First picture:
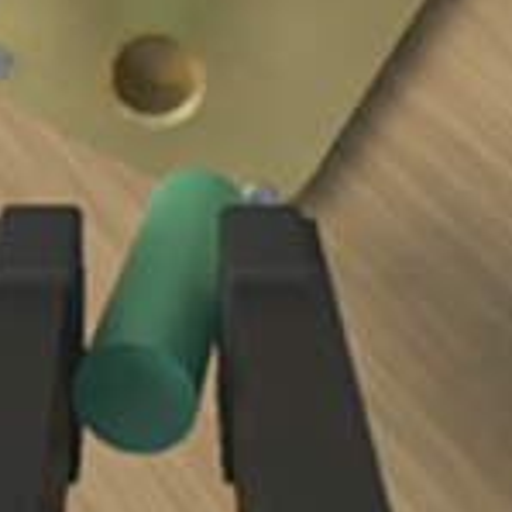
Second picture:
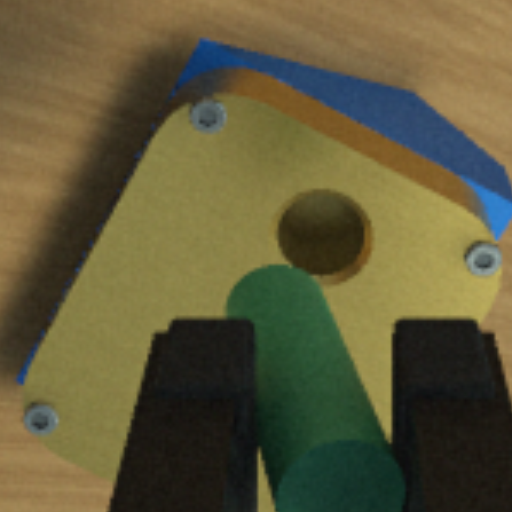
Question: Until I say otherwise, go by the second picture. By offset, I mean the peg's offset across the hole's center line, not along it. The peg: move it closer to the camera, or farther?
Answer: Farther
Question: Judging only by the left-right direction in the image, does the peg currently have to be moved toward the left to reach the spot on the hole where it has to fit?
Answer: No
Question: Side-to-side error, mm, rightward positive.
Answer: -5.9 mm
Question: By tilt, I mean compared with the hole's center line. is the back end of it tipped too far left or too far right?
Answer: right
